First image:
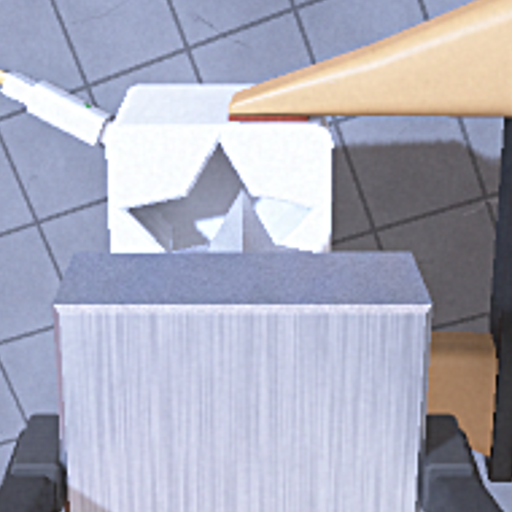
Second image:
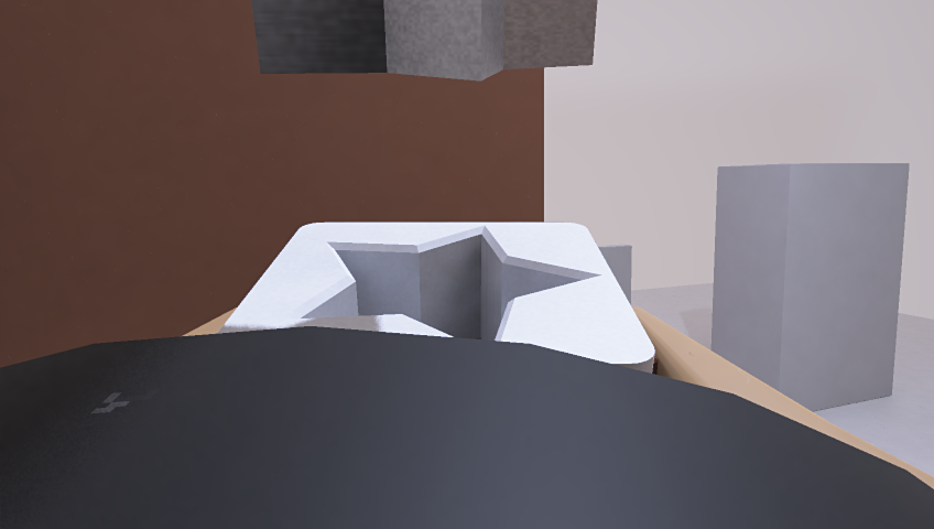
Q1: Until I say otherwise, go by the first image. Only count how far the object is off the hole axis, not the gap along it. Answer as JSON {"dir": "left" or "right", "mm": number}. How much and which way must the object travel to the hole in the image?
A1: {"dir": "left", "mm": 5.0}
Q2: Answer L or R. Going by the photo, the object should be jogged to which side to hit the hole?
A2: L
